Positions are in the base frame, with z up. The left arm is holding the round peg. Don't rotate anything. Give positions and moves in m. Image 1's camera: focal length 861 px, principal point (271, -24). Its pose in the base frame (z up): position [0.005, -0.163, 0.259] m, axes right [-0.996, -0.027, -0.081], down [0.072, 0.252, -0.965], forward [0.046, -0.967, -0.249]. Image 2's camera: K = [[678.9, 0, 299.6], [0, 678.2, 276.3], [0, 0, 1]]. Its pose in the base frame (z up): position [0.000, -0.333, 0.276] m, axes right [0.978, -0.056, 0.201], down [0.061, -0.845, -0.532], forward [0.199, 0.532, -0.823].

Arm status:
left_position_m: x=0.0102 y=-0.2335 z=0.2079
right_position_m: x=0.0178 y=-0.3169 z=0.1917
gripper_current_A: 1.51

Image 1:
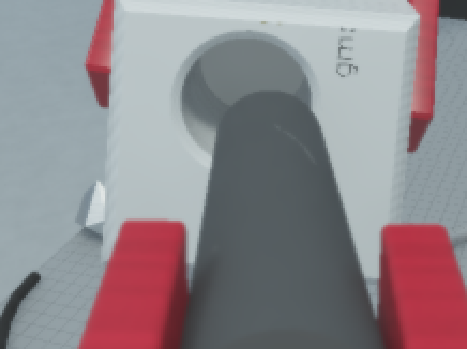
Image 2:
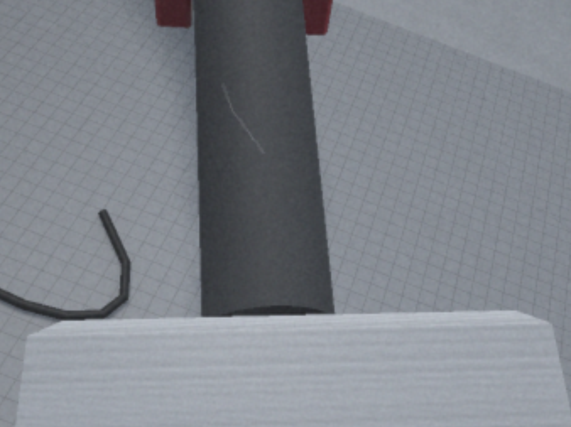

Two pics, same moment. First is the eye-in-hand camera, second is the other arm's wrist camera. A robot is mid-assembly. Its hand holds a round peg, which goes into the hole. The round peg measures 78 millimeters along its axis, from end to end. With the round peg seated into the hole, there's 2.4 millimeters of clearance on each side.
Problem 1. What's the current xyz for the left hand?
x=0.0102 y=-0.2335 z=0.2079
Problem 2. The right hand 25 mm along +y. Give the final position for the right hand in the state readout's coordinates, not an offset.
x=0.0178 y=-0.2919 z=0.1917
